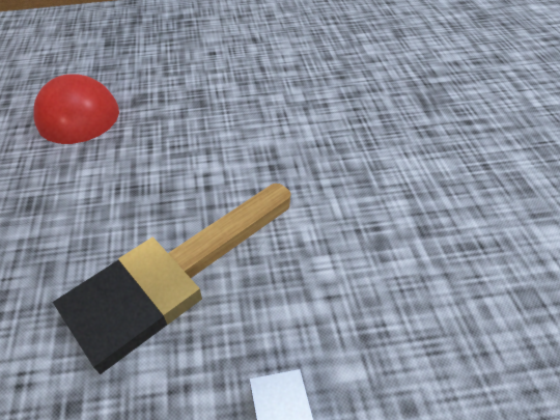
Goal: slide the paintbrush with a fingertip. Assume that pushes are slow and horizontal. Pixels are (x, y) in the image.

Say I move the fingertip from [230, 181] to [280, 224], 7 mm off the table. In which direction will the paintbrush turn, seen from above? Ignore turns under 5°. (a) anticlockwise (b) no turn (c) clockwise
c
